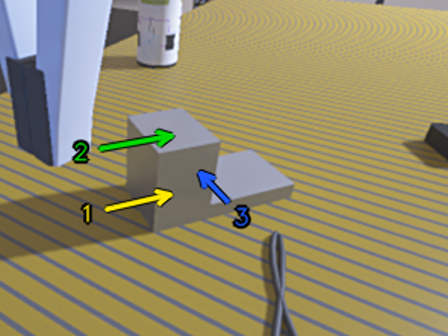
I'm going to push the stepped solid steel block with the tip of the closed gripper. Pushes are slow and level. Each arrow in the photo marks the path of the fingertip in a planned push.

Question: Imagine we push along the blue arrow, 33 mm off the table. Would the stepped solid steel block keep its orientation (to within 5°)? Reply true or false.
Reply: true
